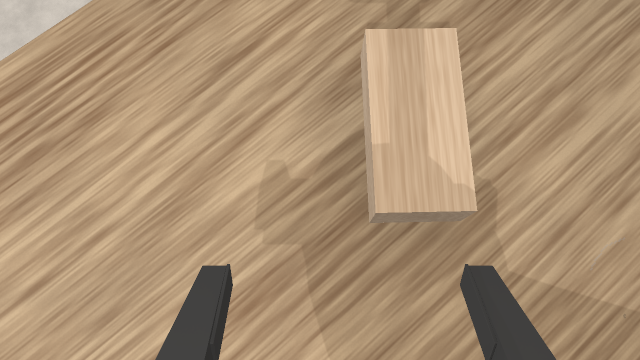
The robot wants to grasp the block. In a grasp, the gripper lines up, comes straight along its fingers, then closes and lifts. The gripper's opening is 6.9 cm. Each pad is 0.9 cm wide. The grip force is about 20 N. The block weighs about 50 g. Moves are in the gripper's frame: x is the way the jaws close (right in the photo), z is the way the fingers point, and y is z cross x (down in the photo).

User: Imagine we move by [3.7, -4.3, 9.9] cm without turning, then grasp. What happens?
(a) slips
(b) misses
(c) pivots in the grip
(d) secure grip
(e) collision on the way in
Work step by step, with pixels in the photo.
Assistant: Open fingertips: [344, 28] and [507, 29]
Their height above the table: 3.9 cm
Way in: clear.
Between the pads: nothing. They close 1.6 cm to the side of it.
Answer: b
